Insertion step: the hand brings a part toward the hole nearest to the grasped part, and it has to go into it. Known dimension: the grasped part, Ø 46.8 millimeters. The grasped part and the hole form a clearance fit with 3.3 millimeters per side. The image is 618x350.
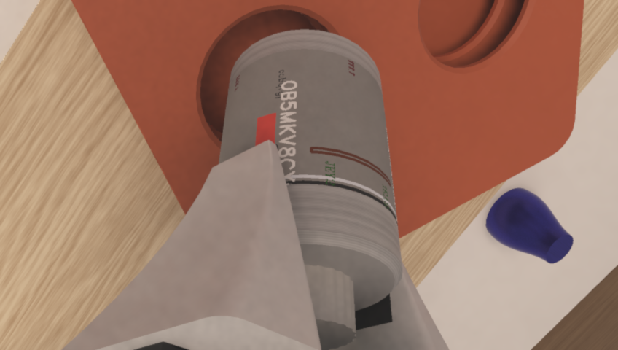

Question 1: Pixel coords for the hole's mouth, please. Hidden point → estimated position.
(278,90)

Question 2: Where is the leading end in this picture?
(305,86)

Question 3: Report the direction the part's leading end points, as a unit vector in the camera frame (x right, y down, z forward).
[0.00, -0.82, 0.58]

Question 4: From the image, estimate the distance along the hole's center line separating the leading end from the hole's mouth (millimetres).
16.1

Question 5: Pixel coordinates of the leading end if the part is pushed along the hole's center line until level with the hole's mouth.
(286,70)

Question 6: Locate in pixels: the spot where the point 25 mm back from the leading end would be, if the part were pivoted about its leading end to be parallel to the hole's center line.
(342,115)

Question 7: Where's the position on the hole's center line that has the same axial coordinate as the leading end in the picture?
(296,107)

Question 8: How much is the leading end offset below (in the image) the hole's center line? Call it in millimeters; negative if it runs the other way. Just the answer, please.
-6.7

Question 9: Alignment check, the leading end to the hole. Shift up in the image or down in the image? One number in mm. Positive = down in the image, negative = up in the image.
6.7

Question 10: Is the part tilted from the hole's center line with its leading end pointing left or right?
Right

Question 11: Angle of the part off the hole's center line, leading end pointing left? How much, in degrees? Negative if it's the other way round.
-22.0

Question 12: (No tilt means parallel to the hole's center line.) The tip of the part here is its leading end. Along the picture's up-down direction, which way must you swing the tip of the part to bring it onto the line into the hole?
Downward

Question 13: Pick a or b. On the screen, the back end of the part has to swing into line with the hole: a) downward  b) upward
b

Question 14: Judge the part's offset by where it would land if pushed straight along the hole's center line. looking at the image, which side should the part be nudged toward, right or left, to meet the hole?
left
